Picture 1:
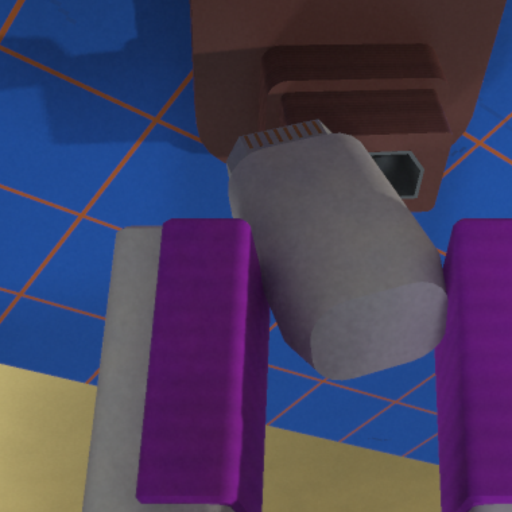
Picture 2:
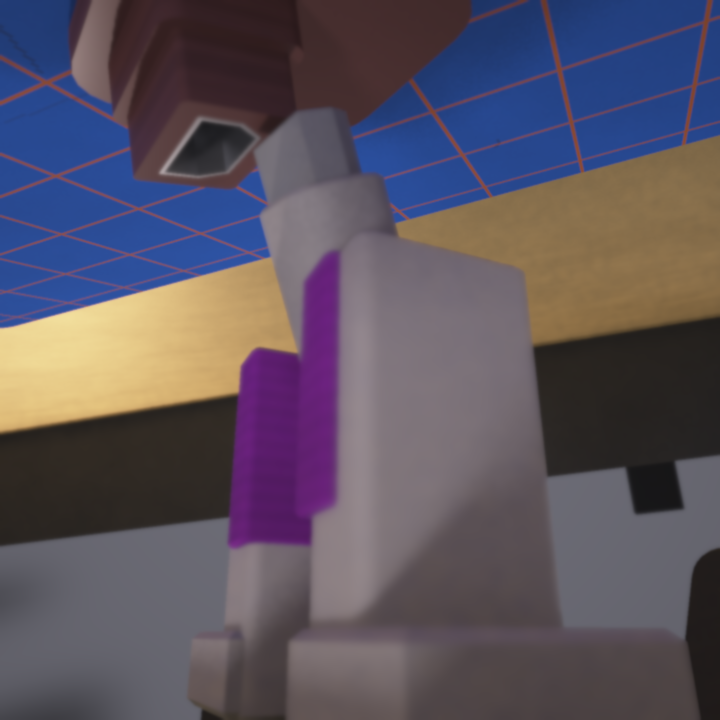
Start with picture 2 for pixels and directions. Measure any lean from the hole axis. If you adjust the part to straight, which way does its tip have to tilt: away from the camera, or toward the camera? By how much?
Away from the camera, 13.1 degrees
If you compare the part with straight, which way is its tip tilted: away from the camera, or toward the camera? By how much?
Toward the camera, 13.1 degrees
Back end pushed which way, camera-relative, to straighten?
Toward the camera.
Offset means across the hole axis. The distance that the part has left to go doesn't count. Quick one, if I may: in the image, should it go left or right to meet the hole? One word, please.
left
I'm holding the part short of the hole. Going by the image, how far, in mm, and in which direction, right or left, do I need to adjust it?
12.5 mm, left
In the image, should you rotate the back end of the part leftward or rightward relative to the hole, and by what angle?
Leftward, 8.5°
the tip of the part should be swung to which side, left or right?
right
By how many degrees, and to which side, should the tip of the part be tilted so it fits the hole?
8.5° to the right
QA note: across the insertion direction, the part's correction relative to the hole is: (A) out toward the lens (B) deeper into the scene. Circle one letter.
B
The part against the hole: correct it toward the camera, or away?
away
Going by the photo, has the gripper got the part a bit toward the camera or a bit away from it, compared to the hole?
A bit toward the camera, 8.5 mm.
